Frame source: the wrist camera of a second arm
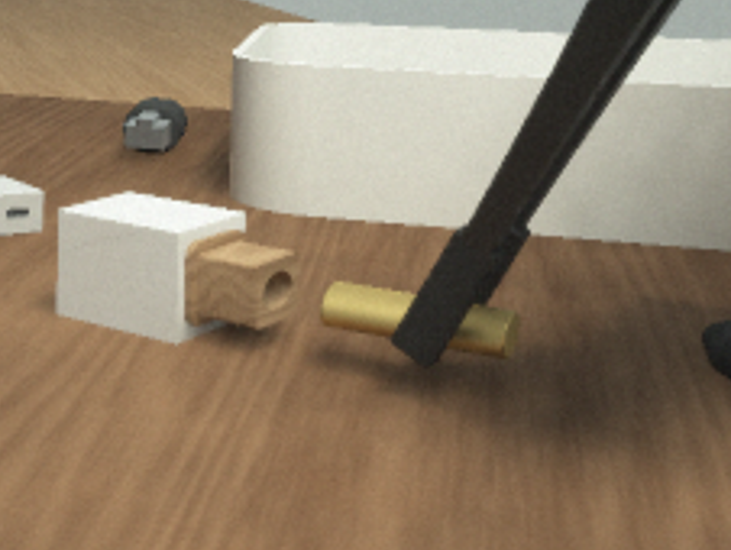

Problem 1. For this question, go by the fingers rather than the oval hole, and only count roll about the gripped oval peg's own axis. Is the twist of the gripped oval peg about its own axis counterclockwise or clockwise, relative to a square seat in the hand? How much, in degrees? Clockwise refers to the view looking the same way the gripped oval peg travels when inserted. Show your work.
Across its leading end, its midline runs from (328, 287) to (332, 319)
Square in the fingers, that would run from (330, 285) to (330, 321)
So it's rolled about 17° counterclockwise
Answer: 17° counterclockwise
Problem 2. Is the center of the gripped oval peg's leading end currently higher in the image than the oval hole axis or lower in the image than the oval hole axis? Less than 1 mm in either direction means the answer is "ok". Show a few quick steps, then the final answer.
Leading end at (330, 303), oval hole at (278, 290)
Gap along the axis ≈ 10.8 mm
Pushed straight in, it lands at (274, 291)
Its miss has a component of 2.2 px down in the image
Scale that way ≈ 5.69 px/mm
Offset = 2.2 / 5.69 = 0.4 mm
Answer: ok
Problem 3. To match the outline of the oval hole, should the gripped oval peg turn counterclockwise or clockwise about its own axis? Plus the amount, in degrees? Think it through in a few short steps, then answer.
Across its leading end, its midline runs from (328, 287) to (332, 319)
Matched to the oval hole, that would run from (330, 284) to (330, 322)
So it's rolled about 18° counterclockwise
Answer: 18° clockwise
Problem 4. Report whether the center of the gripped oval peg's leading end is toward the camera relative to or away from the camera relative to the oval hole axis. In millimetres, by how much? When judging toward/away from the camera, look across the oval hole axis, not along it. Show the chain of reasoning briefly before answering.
Leading end at (330, 303), oval hole at (278, 290)
Gap along the axis ≈ 10.8 mm
Pushed straight in, it lands at (274, 291)
Its miss has a component of 3.8 px toward the camera
Scale that way ≈ 2.63 px/mm
Offset = 3.8 / 2.63 = 1.4 mm
Answer: 1.4 mm toward
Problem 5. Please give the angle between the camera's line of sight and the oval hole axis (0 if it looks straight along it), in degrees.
63
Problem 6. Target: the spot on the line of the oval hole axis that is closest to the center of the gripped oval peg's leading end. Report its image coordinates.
(334, 301)
